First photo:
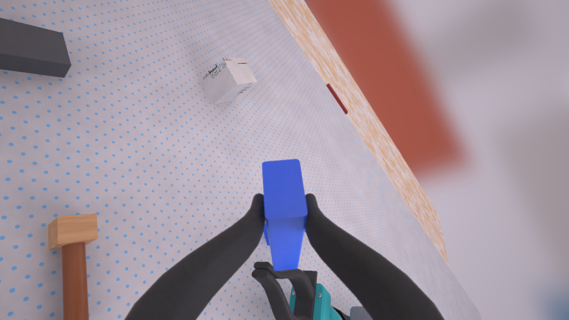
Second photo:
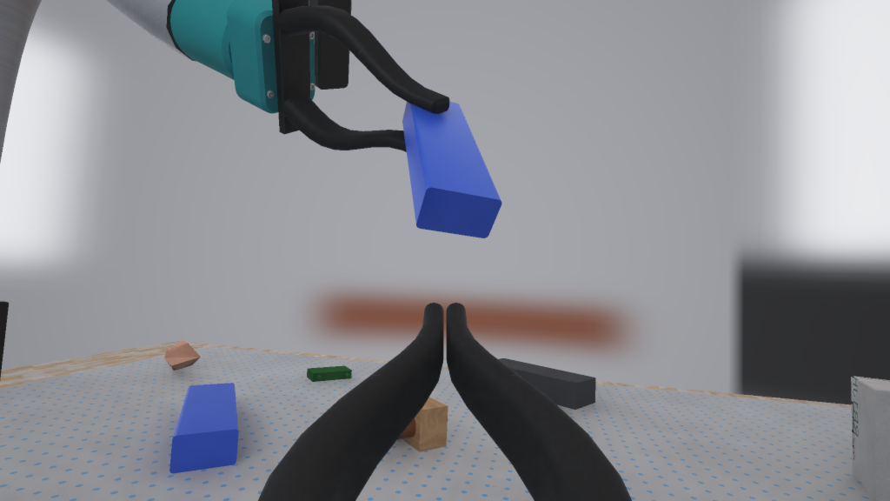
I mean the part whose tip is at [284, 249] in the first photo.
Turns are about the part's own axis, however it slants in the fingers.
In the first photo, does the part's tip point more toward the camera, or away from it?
away
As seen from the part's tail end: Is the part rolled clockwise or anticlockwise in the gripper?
anticlockwise
